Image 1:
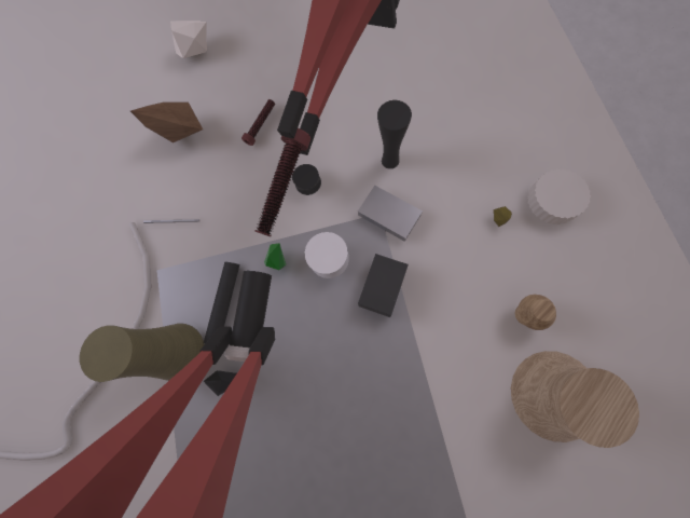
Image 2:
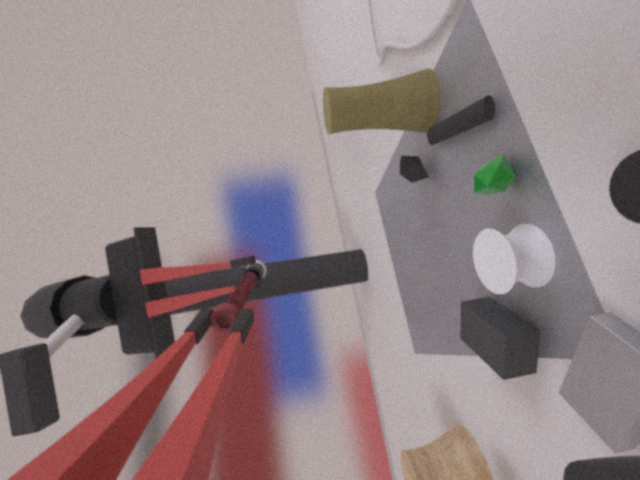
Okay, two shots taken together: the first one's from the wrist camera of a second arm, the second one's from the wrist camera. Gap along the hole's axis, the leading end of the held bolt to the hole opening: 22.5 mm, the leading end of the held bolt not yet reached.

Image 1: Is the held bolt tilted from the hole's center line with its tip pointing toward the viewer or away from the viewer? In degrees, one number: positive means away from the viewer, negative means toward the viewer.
15
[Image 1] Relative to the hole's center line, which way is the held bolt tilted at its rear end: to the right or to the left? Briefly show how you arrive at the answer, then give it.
Tip at (262, 234)
50 mm back along its center line: (292, 149)
If it were straight, that would be at (277, 153)
The difference has a component of 13.8 px to the right
At about 1.81 px/mm, that's 13.8 / 1.81 = 7.6 mm
Its rear end leans asin(7.6 / 50) = 9° that way, so its tip points to the left
Answer: Right
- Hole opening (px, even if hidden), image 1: (257, 273)
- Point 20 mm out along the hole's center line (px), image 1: (264, 238)
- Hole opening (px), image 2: (252, 276)
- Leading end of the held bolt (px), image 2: (250, 278)
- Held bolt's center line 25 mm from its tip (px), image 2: (241, 293)
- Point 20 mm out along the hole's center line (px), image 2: (250, 280)
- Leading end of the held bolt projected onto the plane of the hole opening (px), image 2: (253, 274)
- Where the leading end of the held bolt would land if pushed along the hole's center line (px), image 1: (255, 274)
